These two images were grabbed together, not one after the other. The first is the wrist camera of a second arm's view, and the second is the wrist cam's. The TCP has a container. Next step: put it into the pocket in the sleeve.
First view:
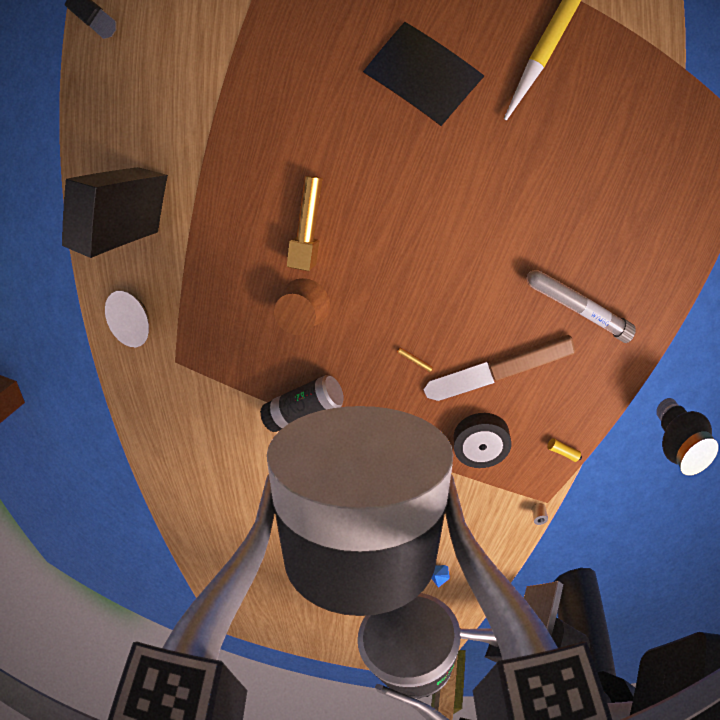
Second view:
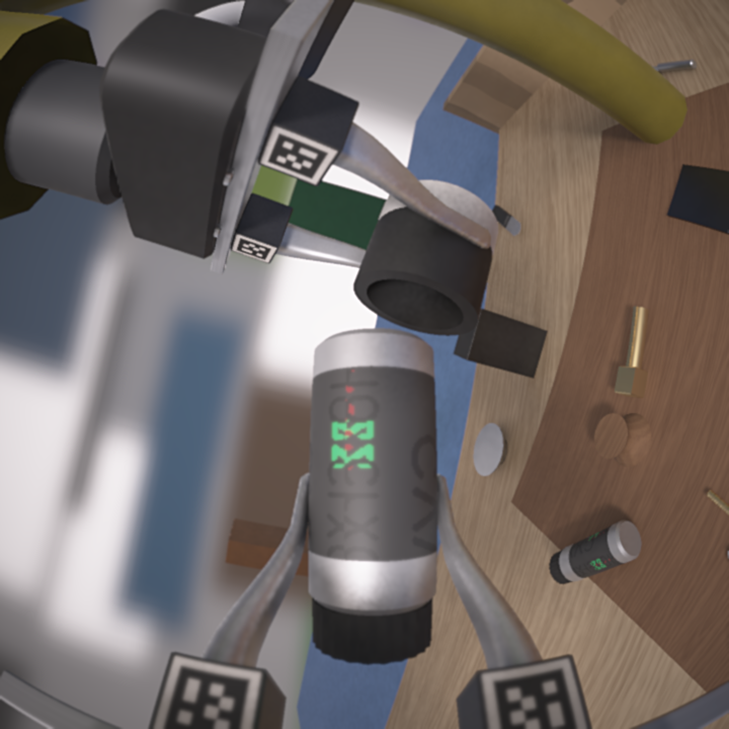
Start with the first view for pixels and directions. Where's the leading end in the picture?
(408, 635)
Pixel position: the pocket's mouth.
(359, 554)
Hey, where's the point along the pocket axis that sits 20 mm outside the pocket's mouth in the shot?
(359, 594)
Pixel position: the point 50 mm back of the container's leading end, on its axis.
(415, 661)
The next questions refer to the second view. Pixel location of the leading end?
(373, 347)
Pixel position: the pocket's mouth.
(414, 306)
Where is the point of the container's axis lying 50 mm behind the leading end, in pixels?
(373, 542)
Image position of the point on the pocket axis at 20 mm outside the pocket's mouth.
(396, 362)
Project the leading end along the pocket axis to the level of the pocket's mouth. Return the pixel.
(399, 272)
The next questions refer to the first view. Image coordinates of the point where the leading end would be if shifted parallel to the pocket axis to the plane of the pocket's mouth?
(416, 592)
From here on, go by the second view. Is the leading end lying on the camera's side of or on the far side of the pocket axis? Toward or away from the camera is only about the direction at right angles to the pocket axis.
camera's side
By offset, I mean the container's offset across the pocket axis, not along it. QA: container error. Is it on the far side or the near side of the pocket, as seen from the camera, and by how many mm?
Near side, 19 mm
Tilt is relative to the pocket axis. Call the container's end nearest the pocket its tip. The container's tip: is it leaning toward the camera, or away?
away
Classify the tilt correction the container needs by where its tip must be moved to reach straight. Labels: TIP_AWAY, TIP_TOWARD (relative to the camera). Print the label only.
TIP_TOWARD
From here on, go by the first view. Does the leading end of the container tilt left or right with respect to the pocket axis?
left
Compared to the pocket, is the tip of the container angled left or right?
Left.
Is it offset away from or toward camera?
Toward
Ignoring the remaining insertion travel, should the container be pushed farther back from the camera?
Yes.
